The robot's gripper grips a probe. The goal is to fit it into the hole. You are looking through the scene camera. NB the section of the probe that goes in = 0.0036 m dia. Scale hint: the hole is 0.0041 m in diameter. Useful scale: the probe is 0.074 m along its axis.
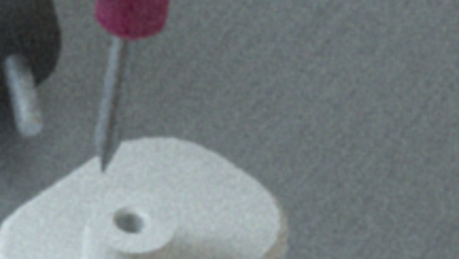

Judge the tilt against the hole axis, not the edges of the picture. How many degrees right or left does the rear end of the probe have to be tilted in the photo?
2° left.
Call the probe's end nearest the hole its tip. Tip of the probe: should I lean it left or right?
Right.
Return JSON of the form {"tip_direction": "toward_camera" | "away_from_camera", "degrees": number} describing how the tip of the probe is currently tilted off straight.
{"tip_direction": "toward_camera", "degrees": 7}
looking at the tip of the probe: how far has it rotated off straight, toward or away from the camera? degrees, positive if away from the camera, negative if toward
-7°
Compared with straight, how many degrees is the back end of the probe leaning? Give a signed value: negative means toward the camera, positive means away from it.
+7°
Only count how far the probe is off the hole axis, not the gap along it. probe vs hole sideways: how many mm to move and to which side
5 mm, right
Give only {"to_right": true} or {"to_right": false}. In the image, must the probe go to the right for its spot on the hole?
{"to_right": true}
